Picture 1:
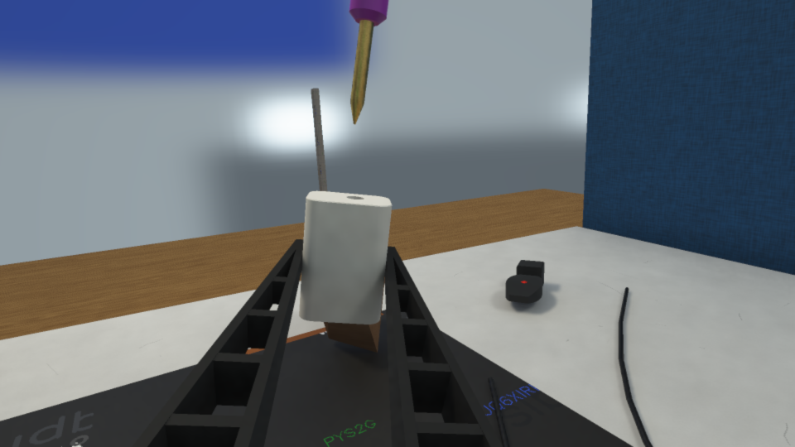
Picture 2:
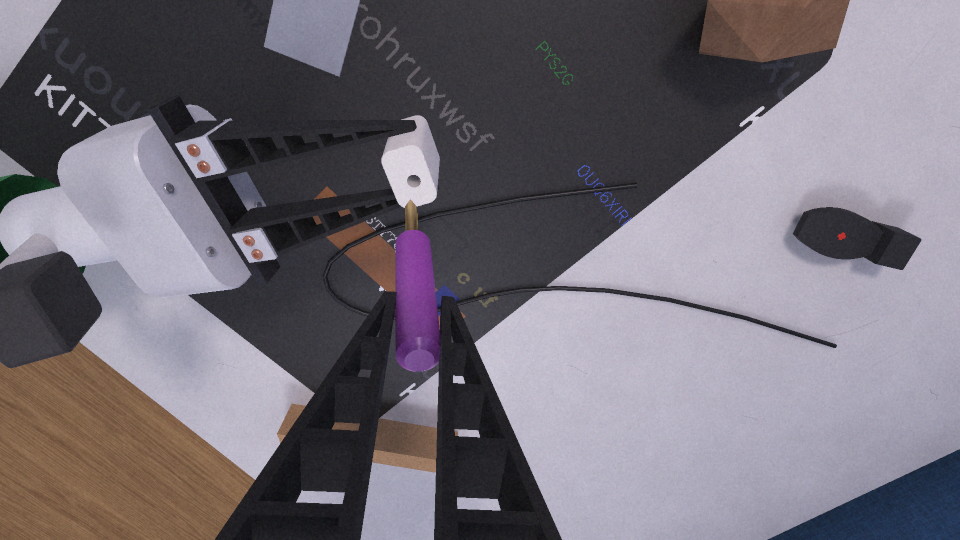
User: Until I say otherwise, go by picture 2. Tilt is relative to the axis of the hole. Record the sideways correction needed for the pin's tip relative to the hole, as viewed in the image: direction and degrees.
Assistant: Right, 6°
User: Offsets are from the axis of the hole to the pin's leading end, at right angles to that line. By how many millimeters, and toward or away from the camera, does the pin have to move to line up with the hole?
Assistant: 2.4 mm away from the camera.
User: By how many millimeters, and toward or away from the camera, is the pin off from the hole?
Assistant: 2.4 mm toward the camera.
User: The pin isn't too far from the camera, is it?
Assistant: No, it isn't.
